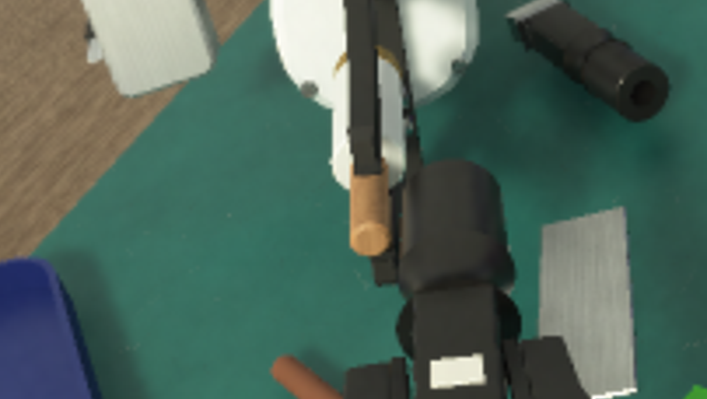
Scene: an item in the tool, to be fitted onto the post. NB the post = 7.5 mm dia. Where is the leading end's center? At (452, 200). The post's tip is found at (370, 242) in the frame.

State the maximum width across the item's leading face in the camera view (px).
100

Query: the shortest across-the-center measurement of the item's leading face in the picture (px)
81

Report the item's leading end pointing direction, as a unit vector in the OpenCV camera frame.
[0.06, -0.40, 0.92]

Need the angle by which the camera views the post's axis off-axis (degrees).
34.7

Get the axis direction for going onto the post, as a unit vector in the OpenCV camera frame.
[0.02, -0.36, 0.93]

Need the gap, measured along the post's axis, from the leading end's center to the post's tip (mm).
0.6

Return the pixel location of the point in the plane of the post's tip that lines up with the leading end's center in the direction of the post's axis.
(451, 198)

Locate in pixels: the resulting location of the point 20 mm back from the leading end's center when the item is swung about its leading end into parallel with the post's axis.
(460, 266)

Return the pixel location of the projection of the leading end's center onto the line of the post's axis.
(370, 244)

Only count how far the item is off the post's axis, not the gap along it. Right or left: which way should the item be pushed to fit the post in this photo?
It should be pushed to the left.

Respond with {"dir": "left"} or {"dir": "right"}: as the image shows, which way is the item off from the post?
{"dir": "right"}

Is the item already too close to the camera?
Yes

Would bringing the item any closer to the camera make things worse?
Yes

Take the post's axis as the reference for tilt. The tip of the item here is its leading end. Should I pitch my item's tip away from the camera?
Yes.

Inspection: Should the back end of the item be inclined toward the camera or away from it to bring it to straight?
The back end should be inclined 2.1° toward the camera.

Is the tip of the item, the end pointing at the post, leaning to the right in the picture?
Yes

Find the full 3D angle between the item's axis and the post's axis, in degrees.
3.1
